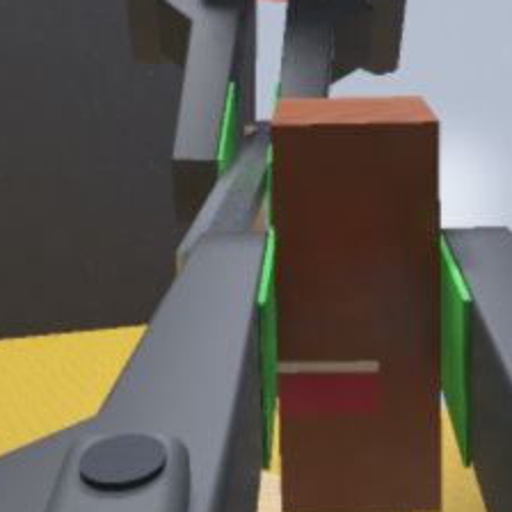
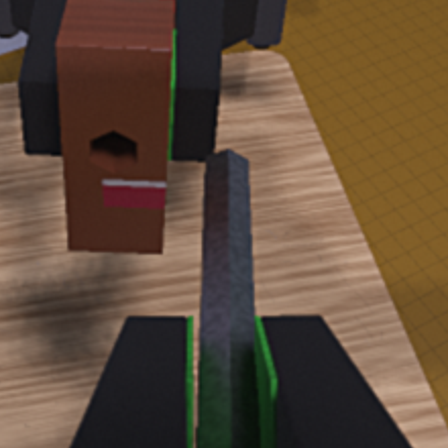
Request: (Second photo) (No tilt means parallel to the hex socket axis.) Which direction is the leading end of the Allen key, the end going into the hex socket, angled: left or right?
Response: right

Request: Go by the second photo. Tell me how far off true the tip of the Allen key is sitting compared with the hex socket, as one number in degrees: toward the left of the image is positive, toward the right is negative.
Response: -2°

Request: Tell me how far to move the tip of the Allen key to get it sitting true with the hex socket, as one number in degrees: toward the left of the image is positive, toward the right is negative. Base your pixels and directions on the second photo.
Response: 2°

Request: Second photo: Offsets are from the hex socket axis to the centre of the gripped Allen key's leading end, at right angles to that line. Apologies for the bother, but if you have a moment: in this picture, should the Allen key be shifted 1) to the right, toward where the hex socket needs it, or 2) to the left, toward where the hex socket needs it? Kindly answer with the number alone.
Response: 2

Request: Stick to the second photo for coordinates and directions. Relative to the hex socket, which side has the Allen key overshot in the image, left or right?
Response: Right

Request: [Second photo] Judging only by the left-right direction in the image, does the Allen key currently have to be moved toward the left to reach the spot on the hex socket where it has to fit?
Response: Yes

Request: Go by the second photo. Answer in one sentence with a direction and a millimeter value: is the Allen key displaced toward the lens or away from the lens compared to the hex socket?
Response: It is displaced 2.0 mm away from the lens.

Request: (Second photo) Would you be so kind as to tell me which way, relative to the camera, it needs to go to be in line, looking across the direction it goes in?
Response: Toward the camera
